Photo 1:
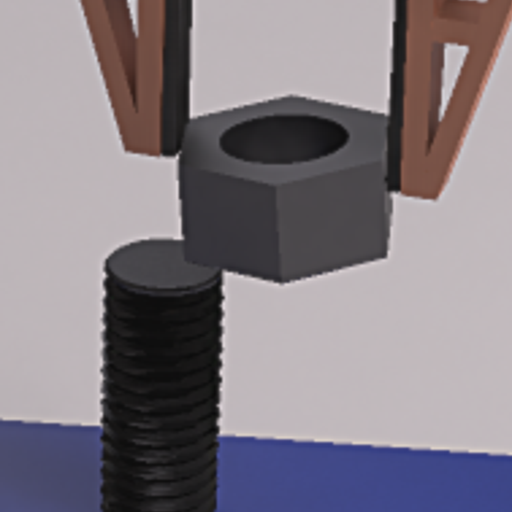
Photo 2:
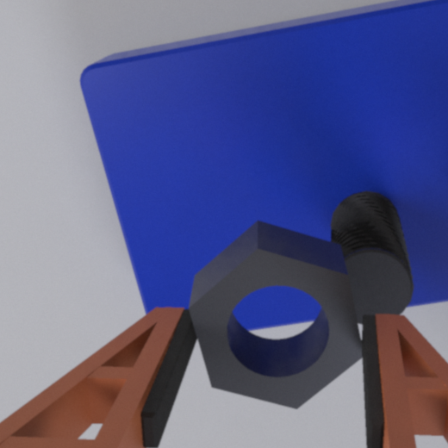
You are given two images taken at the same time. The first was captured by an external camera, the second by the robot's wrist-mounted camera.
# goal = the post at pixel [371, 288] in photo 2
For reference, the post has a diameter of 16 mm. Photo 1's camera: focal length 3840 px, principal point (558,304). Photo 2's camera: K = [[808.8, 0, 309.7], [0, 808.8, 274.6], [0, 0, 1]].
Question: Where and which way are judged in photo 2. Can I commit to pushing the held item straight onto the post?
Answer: Not yet. Tilt the held item's back end 5 deg to the left, pivoting on its leading end. Move the held item 17 mm to the right and 1 mm away from the viewer. Then push it straight on.
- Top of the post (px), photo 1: (164,262)
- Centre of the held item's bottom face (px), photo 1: (289,236)
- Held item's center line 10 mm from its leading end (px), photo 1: (285,165)
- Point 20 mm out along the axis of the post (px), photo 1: (167,122)
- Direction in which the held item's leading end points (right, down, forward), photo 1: [0.02, 0.90, 0.43]
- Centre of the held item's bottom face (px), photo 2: (276,297)
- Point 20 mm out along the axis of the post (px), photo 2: (375,338)
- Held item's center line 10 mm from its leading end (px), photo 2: (277,322)
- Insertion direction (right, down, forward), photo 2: [0.04, -0.38, 0.92]
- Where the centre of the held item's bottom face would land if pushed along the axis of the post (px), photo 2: (279,281)
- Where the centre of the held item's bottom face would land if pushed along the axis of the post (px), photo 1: (287,286)

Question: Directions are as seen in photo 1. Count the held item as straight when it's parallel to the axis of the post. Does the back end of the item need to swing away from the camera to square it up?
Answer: No

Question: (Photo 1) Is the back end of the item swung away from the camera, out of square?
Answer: Yes
